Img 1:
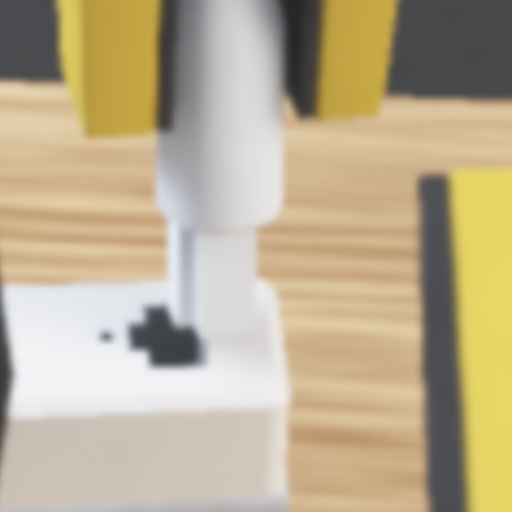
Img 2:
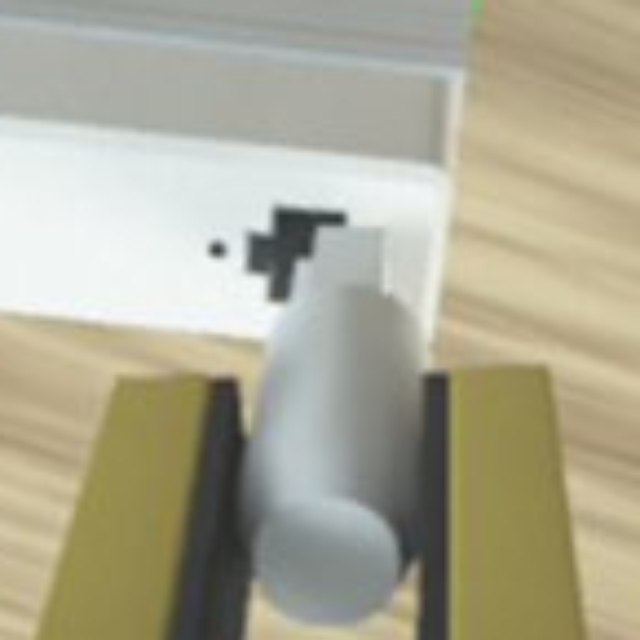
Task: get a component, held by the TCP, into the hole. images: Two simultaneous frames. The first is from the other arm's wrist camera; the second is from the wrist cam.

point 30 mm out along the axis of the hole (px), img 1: [177, 140]

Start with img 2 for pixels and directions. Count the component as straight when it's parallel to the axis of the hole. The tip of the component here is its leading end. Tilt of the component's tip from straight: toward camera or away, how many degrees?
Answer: Away, 11°

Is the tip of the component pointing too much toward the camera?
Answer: No
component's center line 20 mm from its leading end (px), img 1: [219, 167]
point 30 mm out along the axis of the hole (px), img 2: [272, 480]
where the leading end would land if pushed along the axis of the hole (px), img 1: [216, 332]

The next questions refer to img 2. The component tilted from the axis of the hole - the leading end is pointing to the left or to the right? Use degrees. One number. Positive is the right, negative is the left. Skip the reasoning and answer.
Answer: 0
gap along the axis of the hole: 3 mm
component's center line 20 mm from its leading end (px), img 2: [345, 389]
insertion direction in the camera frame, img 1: [-0.06, 0.82, 0.56]
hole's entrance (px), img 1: [174, 336]
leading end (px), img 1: [217, 314]
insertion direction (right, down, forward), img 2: [0.03, -0.63, 0.78]
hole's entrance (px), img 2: [305, 258]

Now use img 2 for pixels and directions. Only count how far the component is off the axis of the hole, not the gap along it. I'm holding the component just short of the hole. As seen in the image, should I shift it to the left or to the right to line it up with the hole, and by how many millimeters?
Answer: To the left, 5 mm

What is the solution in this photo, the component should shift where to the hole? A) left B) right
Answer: A
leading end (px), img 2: [356, 279]

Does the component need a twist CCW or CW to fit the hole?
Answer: It needs a 9° twist CW.

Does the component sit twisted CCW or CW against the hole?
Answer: It sits twisted 9° CCW.
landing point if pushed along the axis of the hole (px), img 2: [358, 260]
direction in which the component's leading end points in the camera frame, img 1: [-0.04, 0.92, 0.39]
